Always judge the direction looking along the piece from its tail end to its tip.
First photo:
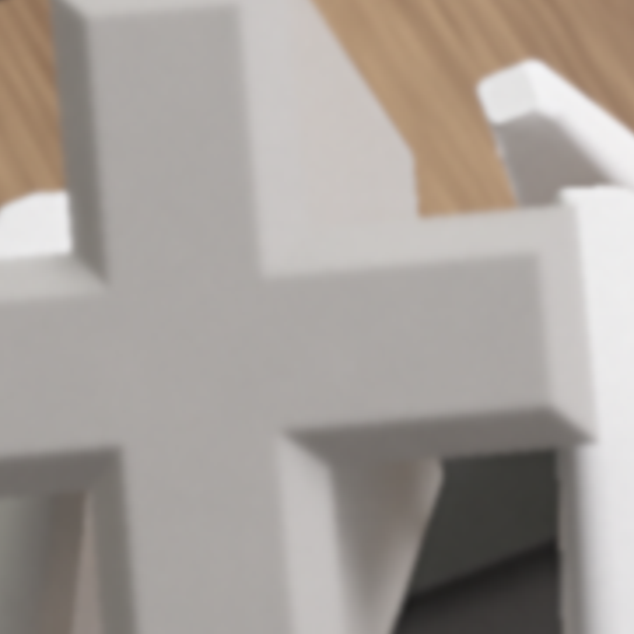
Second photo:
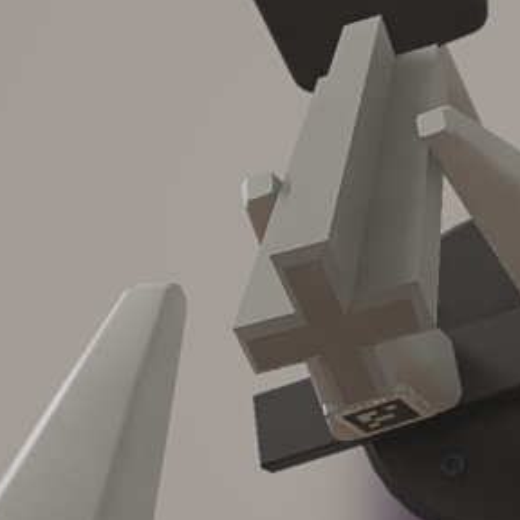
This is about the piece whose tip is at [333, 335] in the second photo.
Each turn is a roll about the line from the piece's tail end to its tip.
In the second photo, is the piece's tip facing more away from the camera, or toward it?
toward

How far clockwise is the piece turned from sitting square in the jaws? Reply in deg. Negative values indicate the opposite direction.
-5

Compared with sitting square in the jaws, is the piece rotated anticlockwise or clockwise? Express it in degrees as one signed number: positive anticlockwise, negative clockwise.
+5
